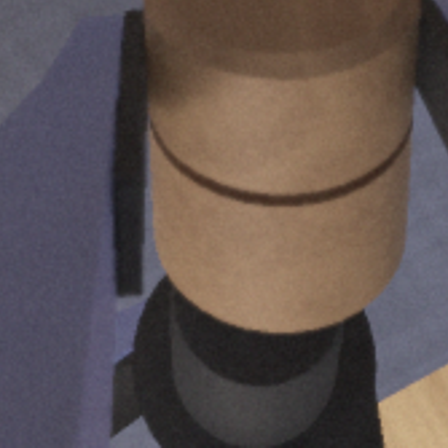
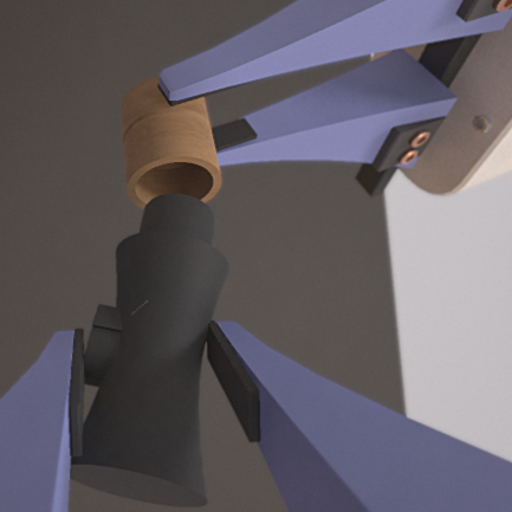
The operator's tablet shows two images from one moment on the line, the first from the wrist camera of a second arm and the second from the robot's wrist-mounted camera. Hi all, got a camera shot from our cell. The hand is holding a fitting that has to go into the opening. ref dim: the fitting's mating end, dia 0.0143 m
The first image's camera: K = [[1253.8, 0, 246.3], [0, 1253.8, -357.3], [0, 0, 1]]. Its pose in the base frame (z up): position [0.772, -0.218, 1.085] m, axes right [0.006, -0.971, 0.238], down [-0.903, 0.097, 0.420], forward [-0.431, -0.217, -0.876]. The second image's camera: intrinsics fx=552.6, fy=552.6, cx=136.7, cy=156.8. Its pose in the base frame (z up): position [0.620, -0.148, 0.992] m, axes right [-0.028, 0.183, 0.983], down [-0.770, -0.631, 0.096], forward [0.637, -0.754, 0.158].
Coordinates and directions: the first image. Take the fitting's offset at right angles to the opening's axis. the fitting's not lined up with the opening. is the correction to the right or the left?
to the right
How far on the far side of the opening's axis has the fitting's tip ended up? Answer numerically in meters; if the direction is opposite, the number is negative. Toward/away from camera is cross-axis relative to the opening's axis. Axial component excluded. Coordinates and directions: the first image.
-0.0001
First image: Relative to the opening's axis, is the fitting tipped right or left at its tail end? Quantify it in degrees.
Left, 2 degrees
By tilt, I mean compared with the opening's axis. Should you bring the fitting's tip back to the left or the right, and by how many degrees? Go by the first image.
The left, 2°
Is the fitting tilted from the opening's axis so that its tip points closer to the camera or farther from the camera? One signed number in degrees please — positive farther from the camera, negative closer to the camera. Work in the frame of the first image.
-15
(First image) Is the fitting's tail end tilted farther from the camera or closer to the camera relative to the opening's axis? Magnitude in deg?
Farther, 15 degrees
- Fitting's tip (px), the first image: [258, 296]
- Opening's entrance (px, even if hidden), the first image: [279, 220]
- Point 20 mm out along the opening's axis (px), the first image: [278, 395]
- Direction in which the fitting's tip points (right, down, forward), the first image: [0.03, -0.79, -0.61]
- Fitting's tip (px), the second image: [179, 214]
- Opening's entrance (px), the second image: [174, 186]
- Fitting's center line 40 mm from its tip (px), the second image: [142, 432]
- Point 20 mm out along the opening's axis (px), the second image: [187, 273]
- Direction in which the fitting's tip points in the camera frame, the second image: [0.19, -0.75, 0.63]
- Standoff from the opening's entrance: 0.0081 m
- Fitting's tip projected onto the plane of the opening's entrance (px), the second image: [175, 181]
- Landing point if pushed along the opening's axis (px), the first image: [258, 221]
